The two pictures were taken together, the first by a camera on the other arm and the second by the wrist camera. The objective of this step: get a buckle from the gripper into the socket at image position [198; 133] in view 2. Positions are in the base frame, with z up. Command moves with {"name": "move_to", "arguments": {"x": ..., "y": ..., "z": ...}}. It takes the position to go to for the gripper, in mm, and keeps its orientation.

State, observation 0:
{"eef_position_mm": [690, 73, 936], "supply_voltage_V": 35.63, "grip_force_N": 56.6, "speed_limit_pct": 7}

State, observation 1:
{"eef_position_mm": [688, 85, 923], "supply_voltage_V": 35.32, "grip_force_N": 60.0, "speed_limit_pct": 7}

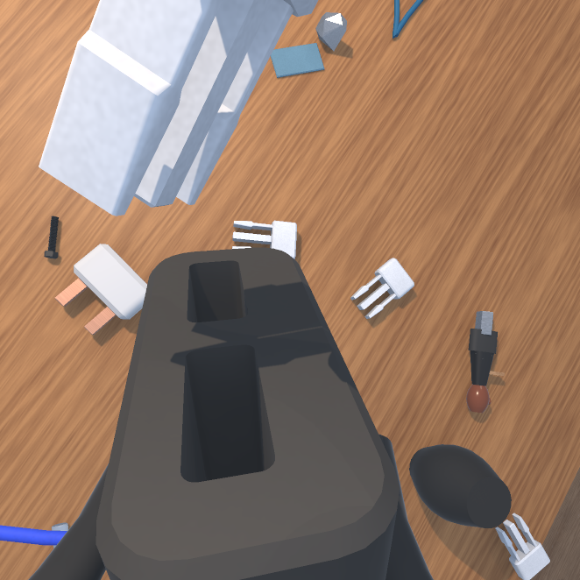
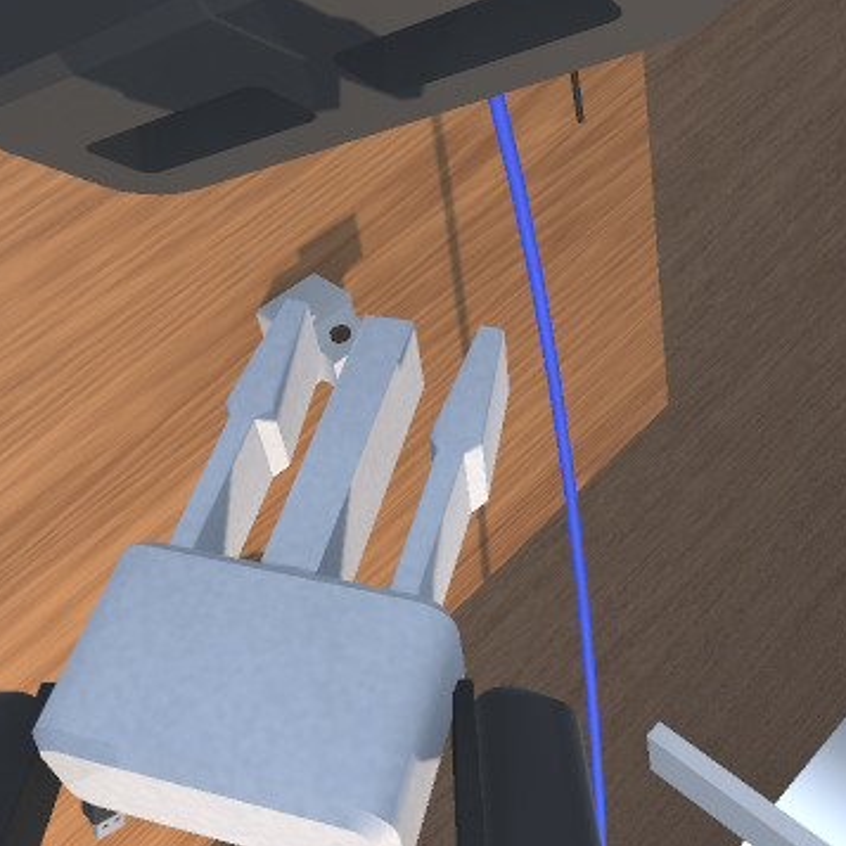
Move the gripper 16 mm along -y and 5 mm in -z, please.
{"name": "move_to", "arguments": {"x": 688, "y": 69, "z": 918}}
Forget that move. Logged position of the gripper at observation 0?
[690, 73, 936]
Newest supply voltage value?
35.32 V
